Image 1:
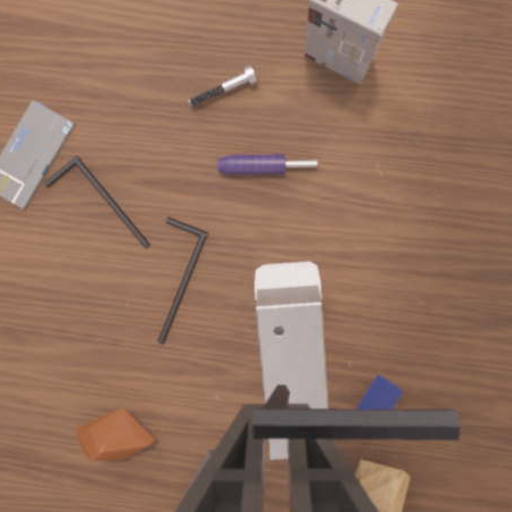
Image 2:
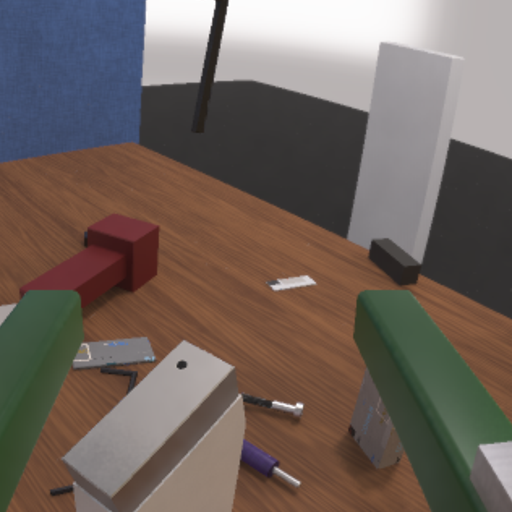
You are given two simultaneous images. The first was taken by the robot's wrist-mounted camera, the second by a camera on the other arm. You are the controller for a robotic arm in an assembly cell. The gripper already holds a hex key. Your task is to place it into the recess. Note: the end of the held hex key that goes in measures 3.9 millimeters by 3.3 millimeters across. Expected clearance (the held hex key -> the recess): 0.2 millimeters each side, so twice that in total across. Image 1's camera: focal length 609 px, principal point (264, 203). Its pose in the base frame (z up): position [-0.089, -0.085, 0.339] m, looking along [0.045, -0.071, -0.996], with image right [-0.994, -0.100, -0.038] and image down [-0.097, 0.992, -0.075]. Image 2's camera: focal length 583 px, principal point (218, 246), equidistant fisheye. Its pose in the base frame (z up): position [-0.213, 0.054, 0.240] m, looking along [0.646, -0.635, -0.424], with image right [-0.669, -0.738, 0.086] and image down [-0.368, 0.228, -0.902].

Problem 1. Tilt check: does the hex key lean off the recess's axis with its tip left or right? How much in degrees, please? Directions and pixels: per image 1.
1° right
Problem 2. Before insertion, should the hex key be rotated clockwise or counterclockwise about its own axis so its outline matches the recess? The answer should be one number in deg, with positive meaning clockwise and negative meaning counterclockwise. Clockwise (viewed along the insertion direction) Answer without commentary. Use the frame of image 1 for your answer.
-4
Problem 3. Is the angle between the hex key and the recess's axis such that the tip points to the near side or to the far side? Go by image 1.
Far side
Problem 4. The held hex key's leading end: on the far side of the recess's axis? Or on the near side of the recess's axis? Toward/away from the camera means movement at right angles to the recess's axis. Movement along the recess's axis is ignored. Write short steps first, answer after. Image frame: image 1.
Image 1: tip at (281, 392), recess at (278, 331)
Image 2: tip at (197, 132), recess at (181, 364)
Let g be the gap along the axis, d the offset away from image 1's camera, and s the offset to the right in image 1
s ≈ 0.3 mm
In image 1 it looks 13.4 mm out along the axis: 0.43 g + 0.9 d = 13.4
In image 2 it looks 62.3 mm out along the axis: 0.65 g - 0.45 d - 0.62 s = 62.3
Solving: g = 80.0 mm, d = -23.3 mm
=> Near side
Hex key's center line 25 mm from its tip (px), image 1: (278, 400)
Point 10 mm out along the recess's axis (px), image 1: (279, 343)
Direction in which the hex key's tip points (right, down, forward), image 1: [0.05, 0.24, 0.97]
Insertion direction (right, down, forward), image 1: [0.01, -0.23, 0.97]
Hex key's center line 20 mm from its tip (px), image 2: (210, 63)
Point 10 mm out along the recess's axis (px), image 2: (177, 346)
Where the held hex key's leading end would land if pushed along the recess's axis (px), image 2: (225, 325)
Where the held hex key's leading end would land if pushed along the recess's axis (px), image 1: (278, 270)
